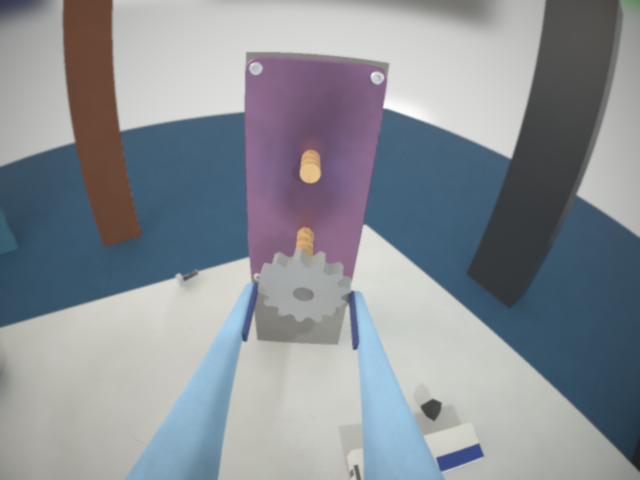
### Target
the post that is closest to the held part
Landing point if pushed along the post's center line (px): [306, 256]
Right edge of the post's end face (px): [313, 255]
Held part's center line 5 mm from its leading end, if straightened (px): [304, 290]
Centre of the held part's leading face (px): [305, 283]
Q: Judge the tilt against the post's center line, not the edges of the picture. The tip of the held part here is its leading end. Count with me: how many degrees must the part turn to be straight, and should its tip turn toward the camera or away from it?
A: 4 degrees, away from the camera.
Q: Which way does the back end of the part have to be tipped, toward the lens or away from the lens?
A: Toward the lens
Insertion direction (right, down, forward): [-0.01, -0.57, 0.82]
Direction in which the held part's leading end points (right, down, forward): [0.08, -0.62, 0.78]
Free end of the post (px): [304, 255]
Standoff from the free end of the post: 21 mm
